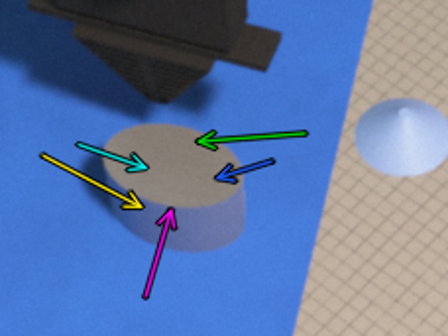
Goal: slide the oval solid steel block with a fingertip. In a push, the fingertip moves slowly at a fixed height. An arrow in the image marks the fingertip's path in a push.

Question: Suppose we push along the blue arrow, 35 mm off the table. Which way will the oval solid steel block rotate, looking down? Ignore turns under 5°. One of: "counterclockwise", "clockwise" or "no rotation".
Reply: clockwise
